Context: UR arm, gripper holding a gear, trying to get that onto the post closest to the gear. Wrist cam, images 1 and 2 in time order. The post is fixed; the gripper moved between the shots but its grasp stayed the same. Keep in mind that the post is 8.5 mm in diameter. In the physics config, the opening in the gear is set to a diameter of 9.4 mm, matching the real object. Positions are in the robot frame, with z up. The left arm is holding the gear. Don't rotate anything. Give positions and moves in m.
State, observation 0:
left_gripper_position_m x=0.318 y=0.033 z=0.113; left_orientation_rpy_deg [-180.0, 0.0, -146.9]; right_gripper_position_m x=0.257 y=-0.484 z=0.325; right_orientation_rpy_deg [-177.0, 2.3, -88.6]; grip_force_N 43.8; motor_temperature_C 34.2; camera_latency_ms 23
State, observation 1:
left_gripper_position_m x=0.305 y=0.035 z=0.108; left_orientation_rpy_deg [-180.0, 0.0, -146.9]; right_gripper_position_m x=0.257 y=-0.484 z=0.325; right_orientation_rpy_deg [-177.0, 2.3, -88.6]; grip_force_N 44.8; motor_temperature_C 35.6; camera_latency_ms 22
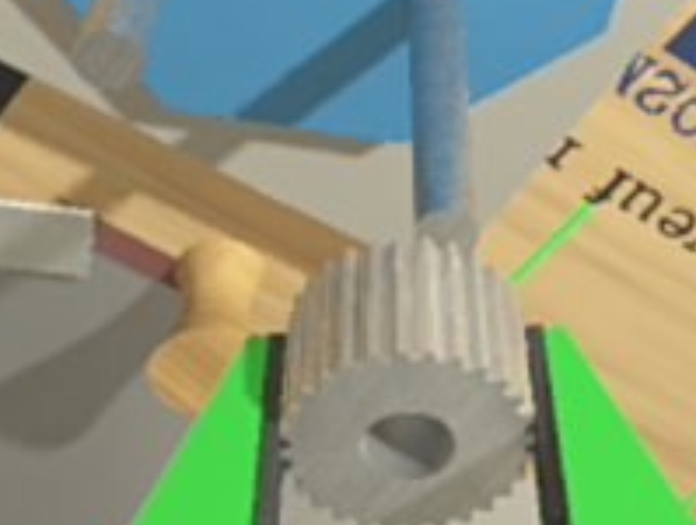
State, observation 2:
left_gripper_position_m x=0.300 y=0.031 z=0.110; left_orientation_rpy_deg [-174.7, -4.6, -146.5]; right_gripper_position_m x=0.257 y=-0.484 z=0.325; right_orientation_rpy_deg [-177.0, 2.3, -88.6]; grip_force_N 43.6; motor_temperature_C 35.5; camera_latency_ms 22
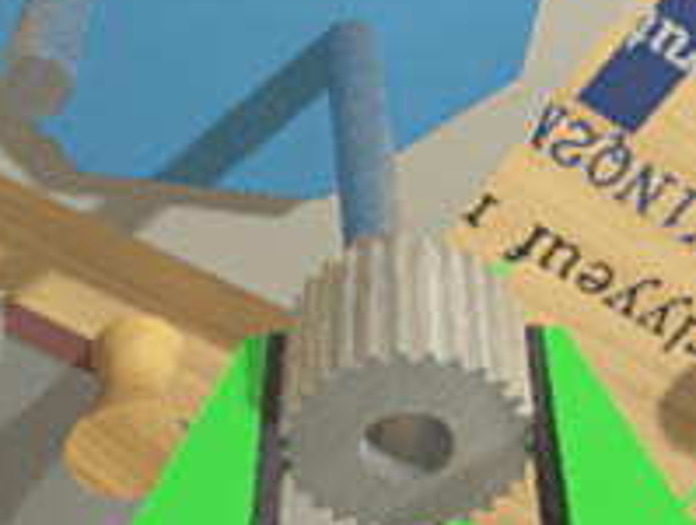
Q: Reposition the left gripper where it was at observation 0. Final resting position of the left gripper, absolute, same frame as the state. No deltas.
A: x=0.318 y=0.033 z=0.113
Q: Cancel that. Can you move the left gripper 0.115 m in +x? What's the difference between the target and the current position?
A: x=0.115 y=0.000 z=0.000
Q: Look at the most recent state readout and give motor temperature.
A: 35.5 C
